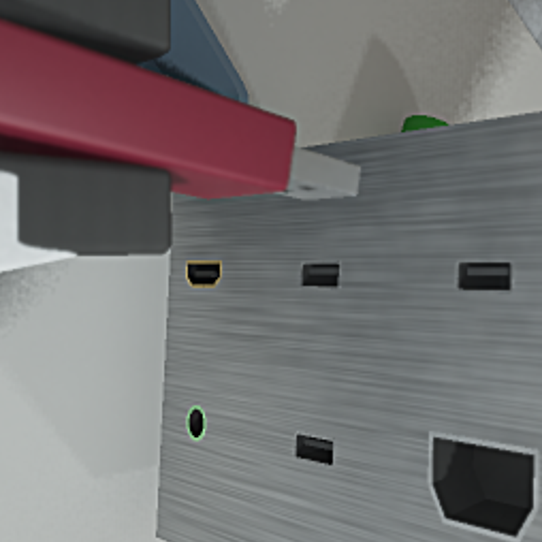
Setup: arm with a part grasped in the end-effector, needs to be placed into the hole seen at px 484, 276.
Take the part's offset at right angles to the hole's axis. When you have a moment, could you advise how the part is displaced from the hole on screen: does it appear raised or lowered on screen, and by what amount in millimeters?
Raised, 13.4 mm

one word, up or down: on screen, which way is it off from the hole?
up

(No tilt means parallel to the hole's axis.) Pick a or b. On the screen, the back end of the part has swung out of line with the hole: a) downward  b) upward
b

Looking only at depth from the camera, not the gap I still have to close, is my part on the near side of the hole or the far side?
It's on the far side.
